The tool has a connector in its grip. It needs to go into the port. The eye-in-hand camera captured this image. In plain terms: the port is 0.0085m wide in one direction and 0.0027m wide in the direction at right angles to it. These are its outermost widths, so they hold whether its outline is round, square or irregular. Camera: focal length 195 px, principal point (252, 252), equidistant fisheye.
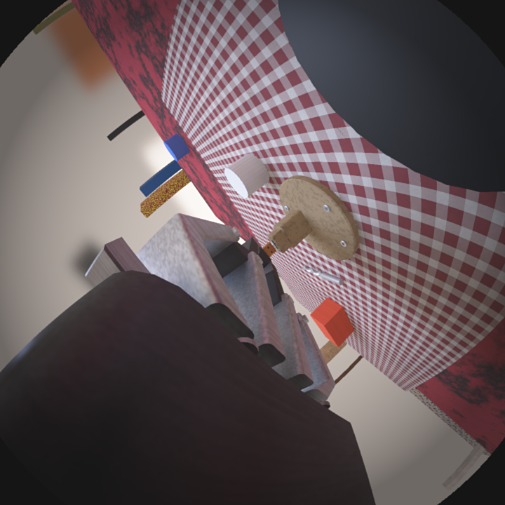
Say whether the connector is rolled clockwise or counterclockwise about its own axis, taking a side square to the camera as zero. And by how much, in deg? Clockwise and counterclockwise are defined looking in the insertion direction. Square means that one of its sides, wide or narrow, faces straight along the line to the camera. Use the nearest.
Hard to tell from this view: probably between 31° clockwise and 6° counterclockwise. A closer look or another angle would help.

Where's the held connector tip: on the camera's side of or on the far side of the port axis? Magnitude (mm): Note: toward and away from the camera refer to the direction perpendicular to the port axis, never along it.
Hard to tell from this view: somewhere between 4.0 mm to the camera's side and 8.0 mm to the far side. I'd look again from closer, or from another side.

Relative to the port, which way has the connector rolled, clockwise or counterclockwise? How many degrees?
Unclear from this view: somewhere between 24° clockwise and 13° counterclockwise. A closer look or another angle would help.

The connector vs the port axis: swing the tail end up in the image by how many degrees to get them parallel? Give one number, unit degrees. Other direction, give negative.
2
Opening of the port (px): (275, 244)
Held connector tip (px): (273, 246)
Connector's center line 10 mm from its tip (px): (261, 256)
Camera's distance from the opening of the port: 12.8 cm
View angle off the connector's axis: 77°
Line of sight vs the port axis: 76°
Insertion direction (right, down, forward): [0.75, -0.64, 0.14]
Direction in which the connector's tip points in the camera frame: [0.74, -0.67, 0.13]
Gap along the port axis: 1.8 mm
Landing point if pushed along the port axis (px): (275, 244)
